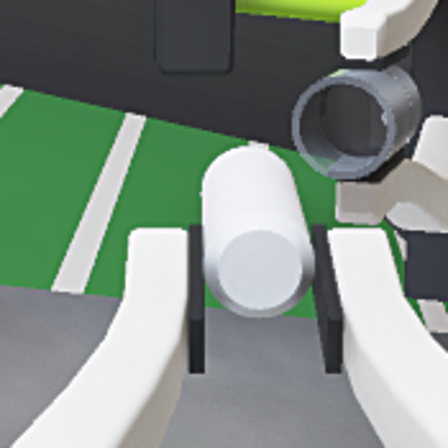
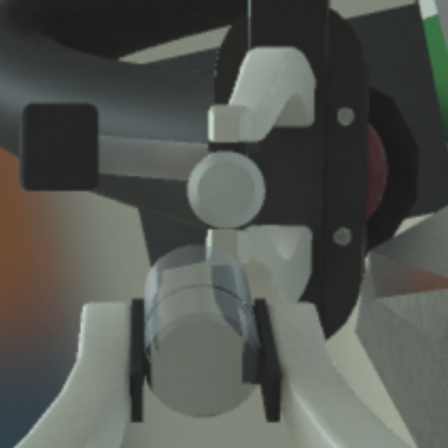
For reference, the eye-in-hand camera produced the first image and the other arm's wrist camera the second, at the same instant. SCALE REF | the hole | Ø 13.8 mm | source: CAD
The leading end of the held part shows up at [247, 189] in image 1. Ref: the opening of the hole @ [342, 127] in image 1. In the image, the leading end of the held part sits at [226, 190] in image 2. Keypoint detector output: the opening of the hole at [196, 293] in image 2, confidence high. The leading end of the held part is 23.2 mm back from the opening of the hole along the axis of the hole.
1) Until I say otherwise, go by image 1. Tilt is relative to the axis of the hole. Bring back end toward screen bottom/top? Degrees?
Toward screen top, 3°
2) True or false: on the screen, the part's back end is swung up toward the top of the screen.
False
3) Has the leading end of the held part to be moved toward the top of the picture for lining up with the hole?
yes
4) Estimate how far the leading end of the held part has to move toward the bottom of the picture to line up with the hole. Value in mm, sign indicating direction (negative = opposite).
-6
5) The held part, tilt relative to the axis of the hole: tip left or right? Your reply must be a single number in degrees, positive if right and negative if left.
-18
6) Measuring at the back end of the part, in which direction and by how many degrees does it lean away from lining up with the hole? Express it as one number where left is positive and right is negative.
-18°
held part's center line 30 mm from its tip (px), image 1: [257, 251]
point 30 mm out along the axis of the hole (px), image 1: [293, 161]
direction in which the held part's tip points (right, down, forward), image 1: [0.03, -0.22, 0.98]
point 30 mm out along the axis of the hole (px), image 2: [190, 221]
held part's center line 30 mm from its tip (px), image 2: [224, 185]
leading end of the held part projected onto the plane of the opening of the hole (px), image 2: [235, 243]
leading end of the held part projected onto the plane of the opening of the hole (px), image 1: [289, 161]
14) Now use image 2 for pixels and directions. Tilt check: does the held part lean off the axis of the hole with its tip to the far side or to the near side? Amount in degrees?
near side, 19°
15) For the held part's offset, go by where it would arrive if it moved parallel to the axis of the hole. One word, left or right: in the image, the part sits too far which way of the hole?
right
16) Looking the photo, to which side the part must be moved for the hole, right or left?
Left
